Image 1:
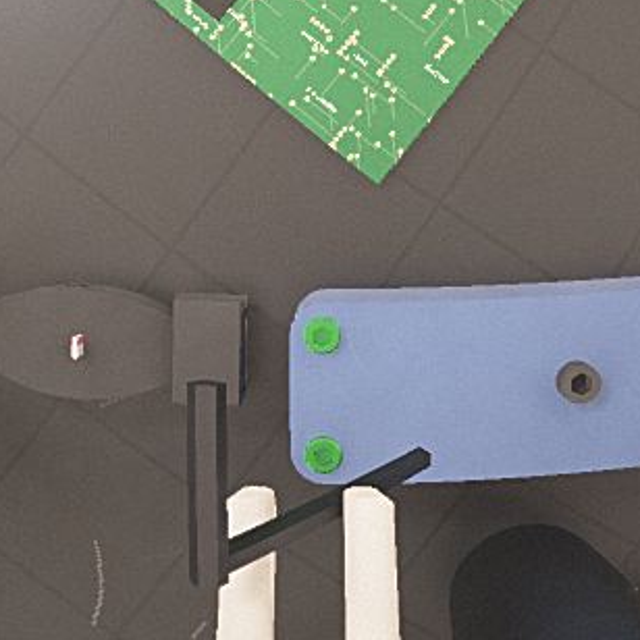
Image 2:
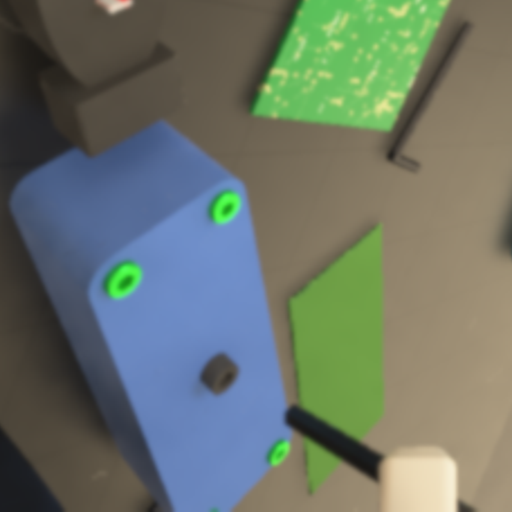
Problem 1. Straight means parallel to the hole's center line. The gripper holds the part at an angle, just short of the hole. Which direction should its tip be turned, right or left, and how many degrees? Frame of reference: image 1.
Left, 27 degrees
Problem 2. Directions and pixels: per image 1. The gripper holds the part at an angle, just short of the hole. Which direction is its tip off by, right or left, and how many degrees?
Right, 27 degrees
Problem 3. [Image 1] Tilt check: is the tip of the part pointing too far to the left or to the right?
right
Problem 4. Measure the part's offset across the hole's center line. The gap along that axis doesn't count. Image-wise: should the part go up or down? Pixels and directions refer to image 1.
Up
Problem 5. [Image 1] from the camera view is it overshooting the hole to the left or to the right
to the left
